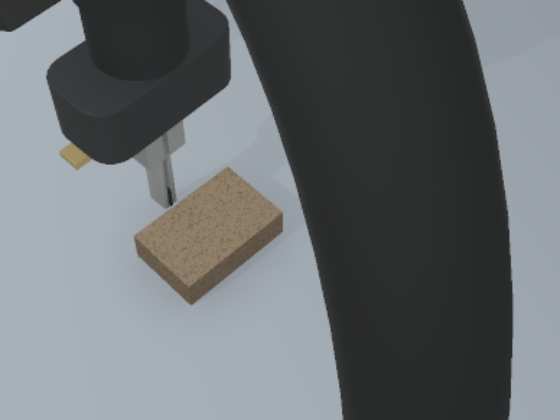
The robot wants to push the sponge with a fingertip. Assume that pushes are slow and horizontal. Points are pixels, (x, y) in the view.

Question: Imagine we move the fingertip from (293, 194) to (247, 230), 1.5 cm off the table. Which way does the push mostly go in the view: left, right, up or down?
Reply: left

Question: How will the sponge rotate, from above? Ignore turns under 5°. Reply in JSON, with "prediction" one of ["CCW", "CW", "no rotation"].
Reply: {"prediction": "CW"}
